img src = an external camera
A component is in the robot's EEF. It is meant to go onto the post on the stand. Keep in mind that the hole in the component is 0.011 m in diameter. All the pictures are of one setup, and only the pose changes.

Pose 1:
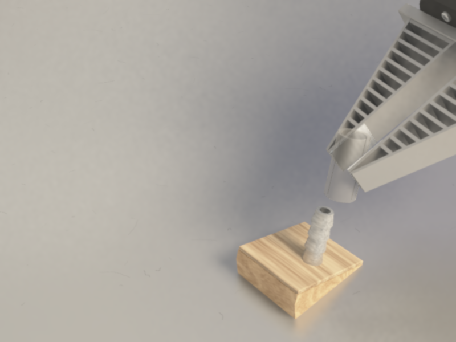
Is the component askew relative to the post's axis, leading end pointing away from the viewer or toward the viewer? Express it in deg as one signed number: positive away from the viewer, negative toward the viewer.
-3

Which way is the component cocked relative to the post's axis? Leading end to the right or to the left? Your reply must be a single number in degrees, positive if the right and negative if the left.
2

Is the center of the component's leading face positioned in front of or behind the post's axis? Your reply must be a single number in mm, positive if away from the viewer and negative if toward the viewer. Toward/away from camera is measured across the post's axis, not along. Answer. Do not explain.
-5.0

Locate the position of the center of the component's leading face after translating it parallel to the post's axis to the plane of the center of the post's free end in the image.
[333, 218]

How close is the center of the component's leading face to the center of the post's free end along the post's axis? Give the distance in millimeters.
12.1 mm

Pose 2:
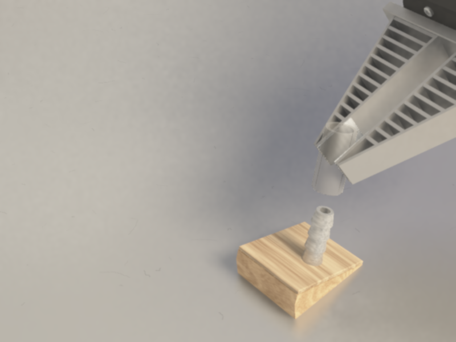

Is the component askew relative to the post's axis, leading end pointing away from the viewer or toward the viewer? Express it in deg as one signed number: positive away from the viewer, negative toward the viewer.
-2

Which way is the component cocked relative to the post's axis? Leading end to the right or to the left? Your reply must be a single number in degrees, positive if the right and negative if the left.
1

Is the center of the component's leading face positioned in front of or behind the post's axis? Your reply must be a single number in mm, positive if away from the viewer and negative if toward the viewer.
-1.4

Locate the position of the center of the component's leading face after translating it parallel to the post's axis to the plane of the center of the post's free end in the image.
[320, 210]

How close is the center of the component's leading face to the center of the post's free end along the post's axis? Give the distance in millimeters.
12.2 mm

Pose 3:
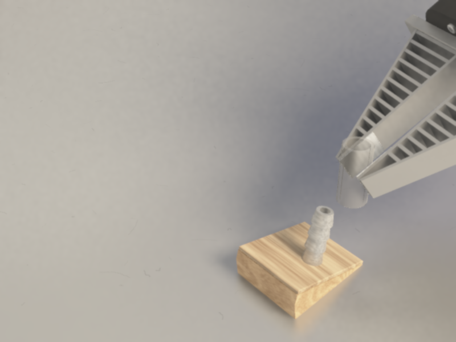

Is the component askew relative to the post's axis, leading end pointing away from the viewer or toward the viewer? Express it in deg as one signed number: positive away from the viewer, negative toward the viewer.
7

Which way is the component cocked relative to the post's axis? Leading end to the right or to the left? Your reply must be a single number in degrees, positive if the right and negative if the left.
8

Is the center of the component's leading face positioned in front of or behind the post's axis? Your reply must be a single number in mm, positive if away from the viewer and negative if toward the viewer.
6.6

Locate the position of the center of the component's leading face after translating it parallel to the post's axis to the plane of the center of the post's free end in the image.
[348, 210]

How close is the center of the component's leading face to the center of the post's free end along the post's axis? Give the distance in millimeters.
5.8 mm

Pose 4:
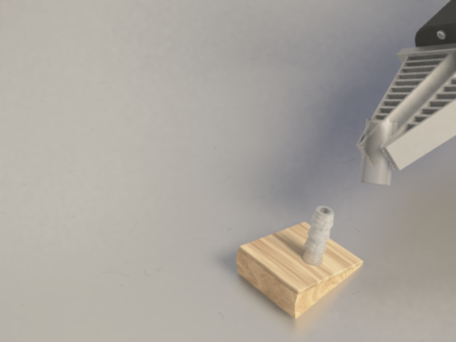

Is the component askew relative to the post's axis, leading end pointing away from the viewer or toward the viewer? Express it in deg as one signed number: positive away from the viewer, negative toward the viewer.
-24

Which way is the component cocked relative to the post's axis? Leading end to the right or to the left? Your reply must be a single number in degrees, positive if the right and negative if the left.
9

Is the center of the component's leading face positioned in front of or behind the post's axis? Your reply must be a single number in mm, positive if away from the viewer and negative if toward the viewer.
15.4

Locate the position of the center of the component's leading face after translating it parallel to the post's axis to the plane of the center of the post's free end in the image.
[366, 206]

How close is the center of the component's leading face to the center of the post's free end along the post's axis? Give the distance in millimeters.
13.0 mm

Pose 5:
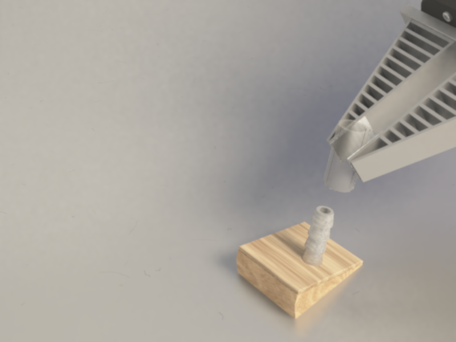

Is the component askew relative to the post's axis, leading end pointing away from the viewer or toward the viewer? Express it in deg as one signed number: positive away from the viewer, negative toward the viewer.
0

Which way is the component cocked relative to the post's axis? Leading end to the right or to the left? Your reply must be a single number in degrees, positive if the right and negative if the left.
0

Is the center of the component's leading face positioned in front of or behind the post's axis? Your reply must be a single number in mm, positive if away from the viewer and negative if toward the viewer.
4.6

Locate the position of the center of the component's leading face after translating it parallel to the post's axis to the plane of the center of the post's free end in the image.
[331, 207]

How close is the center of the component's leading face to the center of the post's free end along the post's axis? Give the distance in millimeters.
12.6 mm
